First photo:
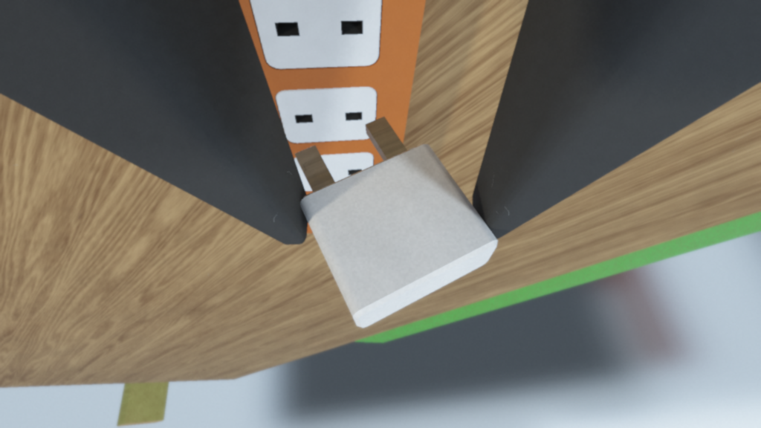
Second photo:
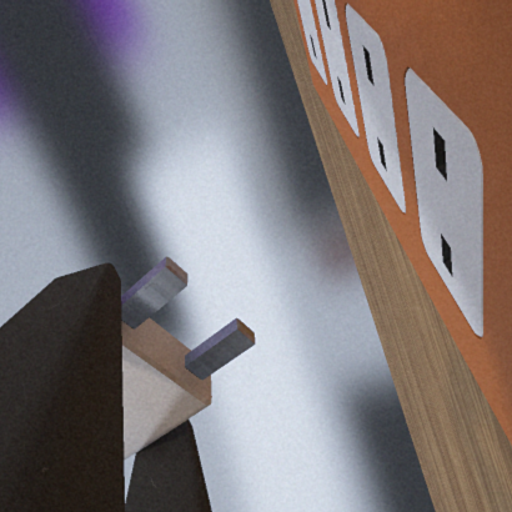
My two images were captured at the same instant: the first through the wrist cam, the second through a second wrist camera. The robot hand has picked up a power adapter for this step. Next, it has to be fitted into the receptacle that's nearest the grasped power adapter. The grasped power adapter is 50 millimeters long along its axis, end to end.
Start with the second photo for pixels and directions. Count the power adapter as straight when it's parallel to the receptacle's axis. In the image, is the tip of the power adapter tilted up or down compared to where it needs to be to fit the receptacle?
up
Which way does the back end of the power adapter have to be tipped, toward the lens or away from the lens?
Toward the lens
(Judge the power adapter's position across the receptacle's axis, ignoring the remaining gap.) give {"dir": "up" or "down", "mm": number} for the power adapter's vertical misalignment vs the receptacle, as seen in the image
{"dir": "down", "mm": 1.8}
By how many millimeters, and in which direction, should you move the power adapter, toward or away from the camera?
4.3 mm toward the camera
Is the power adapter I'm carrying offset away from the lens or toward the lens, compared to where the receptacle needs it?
It's offset away from the lens.
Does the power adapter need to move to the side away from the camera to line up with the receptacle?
No
